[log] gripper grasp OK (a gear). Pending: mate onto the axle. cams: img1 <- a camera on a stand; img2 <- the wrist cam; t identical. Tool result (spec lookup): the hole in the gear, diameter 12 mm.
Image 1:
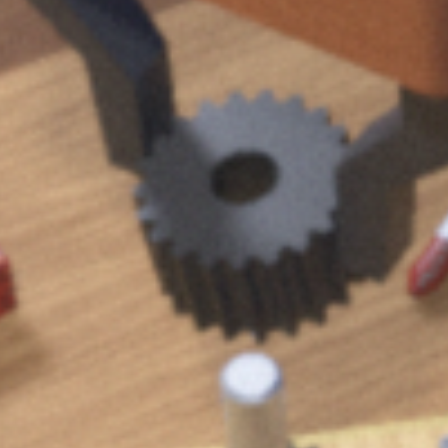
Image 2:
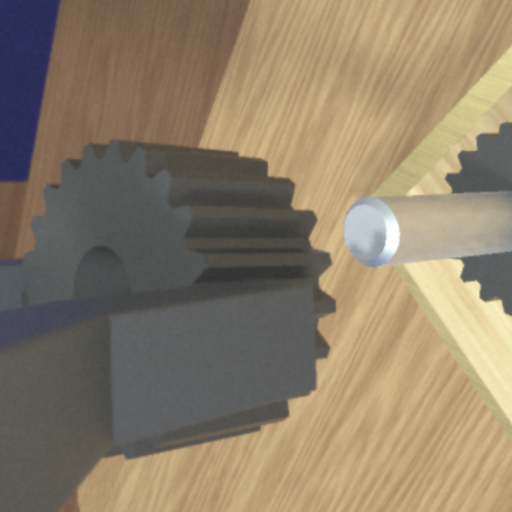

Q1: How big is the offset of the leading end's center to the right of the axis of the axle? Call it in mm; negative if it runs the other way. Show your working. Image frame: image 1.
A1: Leading end at (266, 254), axle at (251, 374)
Gap along the axis ≈ 28.2 mm
Pushed straight on, it lands at (276, 352)
Its miss has a component of 27.7 px to the right
Scale that way ≈ 5.65 px/mm
Offset = 27.7 / 5.65 = 4.9 mm
=> 4.9
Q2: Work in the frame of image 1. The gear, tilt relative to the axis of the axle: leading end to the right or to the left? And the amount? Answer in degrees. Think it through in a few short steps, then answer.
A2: Leading end at (266, 254)
20 mm back along its center line: (246, 181)
If it were straight, that would be at (258, 179)
The difference has a component of 12.9 px to the left
At about 5.99 px/mm, that's 12.9 / 5.99 = 2.2 mm
Its tail end leans asin(2.2 / 20) = 6° that way, so its leading end points to the right
=> right, 6°
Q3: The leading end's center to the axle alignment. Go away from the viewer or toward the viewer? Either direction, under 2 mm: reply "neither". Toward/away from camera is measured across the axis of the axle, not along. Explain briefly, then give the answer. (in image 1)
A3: Image 1: leading end at (266, 254), axle at (251, 374)
Image 2: leading end at (223, 288), axle at (364, 232)
Let g be the gap along the axis, d the offset away from image 1's camera, and s the offset to the right in image 1
s ≈ 4.9 mm
In image 1 it looks 20.3 mm out along the axis: 0.6 g + 0.8 d - 0.01 s = 20.3
In image 2 it looks 19.8 mm out along the axis: 0.65 g - 0.4 d + 0.65 s = 19.8
Solving: g = 28.2 mm, d = 4.3 mm
=> toward
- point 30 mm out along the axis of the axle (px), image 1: (239, 270)
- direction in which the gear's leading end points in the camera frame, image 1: [0.13, 0.59, 0.80]
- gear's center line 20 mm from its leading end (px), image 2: (108, 294)
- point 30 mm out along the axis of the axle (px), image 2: (218, 243)
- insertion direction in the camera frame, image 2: [0.84, 0.00, 0.55]
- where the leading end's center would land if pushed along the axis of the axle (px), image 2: (359, 272)
